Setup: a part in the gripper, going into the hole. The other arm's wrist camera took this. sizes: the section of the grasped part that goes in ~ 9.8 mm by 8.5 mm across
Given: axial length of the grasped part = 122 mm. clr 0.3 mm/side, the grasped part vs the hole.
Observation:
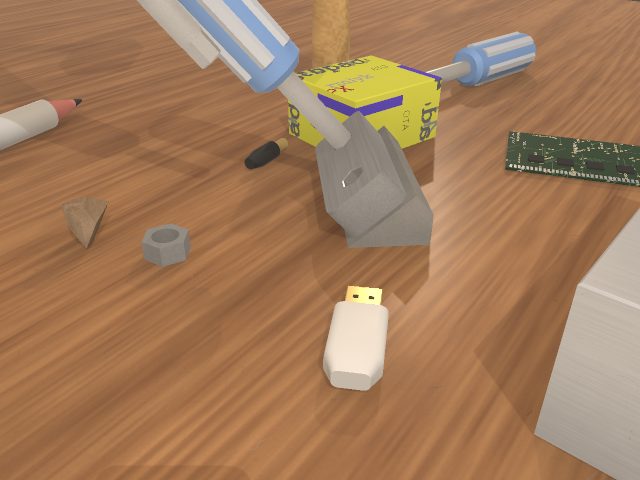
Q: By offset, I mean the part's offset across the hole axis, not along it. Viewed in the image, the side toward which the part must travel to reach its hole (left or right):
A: Right

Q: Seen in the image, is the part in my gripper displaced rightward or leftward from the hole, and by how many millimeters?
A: Leftward, 7.4 mm

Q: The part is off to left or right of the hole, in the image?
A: Left

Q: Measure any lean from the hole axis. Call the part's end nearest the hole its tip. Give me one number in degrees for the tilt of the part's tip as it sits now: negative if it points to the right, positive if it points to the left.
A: +1.8°

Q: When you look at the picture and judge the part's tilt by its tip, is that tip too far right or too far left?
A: The tip is too far left.

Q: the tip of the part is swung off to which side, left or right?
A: left
